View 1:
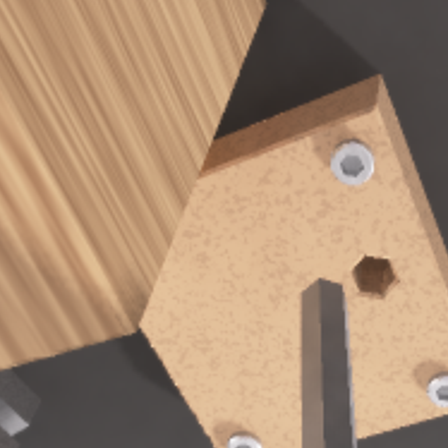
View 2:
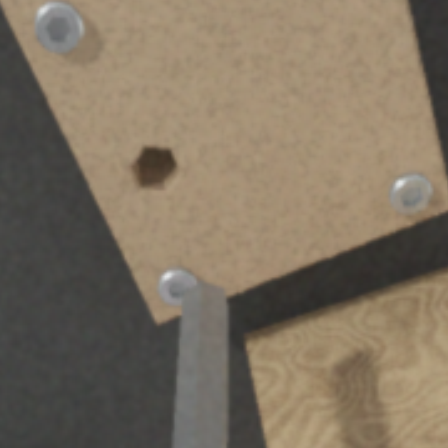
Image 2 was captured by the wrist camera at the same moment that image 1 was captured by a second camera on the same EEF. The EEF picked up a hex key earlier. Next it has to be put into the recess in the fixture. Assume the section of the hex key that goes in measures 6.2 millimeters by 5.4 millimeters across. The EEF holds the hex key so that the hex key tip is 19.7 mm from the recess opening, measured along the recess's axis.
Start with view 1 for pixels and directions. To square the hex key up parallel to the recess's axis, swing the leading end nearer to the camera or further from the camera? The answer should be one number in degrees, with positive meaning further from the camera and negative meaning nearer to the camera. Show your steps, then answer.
If it were straight, the hex key would be seen about 31° from end-on
It's seen about 31° from end-on
Its back end leans 31 - 31 = 0°
Answer: 0
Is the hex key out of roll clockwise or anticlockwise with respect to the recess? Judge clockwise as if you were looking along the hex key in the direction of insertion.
Clockwise
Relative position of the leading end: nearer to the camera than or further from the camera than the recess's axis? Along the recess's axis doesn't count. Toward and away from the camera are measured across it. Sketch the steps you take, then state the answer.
View 1: leading end at [324, 297], recess at [373, 277]
View 2: leading end at [205, 300], recess at [156, 171]
Let g be the gap along the axis, d the offset away from view 1's camera, and s the offset to the right in view 1
s ≈ -6.1 mm
In view 1 it looks 3.1 mm out along the axis: 0.5 g + 0.87 d + 0.03 s = 3.1
In view 2 it looks 16.1 mm out along the axis: 0.42 g - 0.88 d - 0.21 s = 16.1
Solving: g = 19.6 mm, d = -7.5 mm
Answer: Nearer
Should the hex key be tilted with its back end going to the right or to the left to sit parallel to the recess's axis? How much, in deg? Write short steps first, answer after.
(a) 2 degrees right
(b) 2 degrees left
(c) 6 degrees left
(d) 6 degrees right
Leading end at [324, 297]
20 mm back along its center line: [327, 391]
If it were straight, that would be at [308, 392]
The difference has a component of 19.3 px to the right
At about 8.93 px/mm, that's 19.3 / 8.93 = 2.2 mm
Its back end leans asin(2.2 / 20) = 6° that way, so its leading end points to the left
Answer: c
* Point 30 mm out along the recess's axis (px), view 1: [359, 401]
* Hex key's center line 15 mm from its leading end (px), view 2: [203, 368]
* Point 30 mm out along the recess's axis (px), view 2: [170, 286]
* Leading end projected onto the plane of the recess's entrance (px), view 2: [193, 226]
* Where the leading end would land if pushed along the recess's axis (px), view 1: [336, 223]
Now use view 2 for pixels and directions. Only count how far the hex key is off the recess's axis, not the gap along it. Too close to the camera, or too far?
Too far.
